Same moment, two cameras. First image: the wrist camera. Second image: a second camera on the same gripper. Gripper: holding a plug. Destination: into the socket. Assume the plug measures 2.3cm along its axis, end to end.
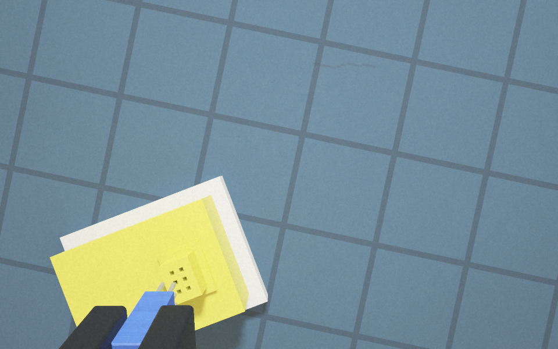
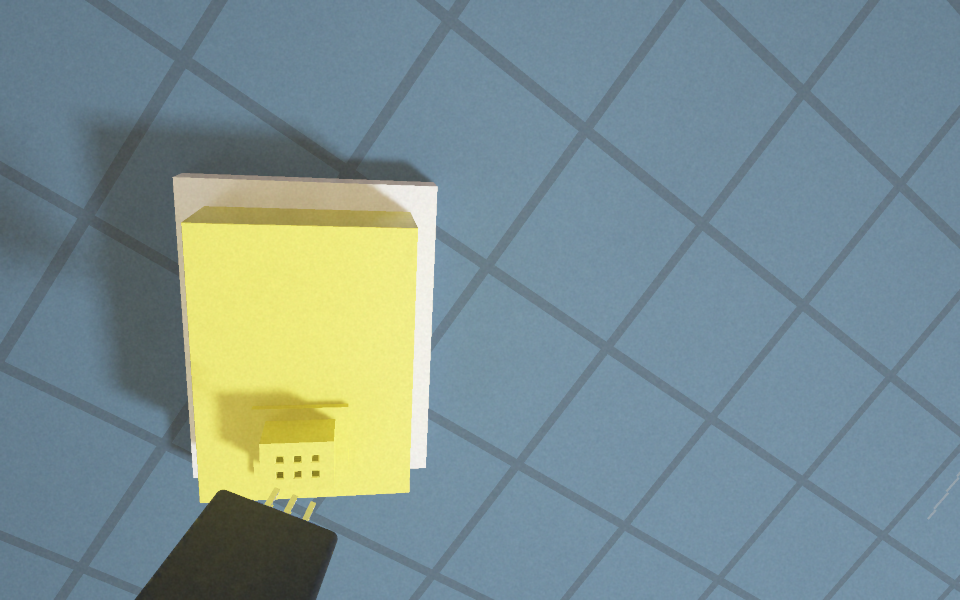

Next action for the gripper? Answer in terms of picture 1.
Tilt the plug's rear end 11.3 deg toward the top of the picture, pivoting on its leading end. Roll it 20.5 deg counterclockwise, as seen from its rear end. Then slide it straight in.

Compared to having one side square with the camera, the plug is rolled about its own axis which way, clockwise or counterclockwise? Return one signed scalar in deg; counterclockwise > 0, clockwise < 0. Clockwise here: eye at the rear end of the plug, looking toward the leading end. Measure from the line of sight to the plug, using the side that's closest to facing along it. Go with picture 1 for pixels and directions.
29.0
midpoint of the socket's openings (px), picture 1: (180, 281)
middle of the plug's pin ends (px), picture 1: (169, 294)
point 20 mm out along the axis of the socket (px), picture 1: (153, 312)
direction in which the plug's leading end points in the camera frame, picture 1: [0.01, -0.21, 0.98]
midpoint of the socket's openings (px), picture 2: (297, 467)
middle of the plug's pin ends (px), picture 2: (291, 505)
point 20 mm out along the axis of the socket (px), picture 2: (282, 559)
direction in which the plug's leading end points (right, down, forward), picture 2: [0.01, -0.21, 0.98]
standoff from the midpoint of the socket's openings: 9.4 mm
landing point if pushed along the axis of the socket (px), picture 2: (297, 467)
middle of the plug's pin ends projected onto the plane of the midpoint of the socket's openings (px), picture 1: (180, 281)
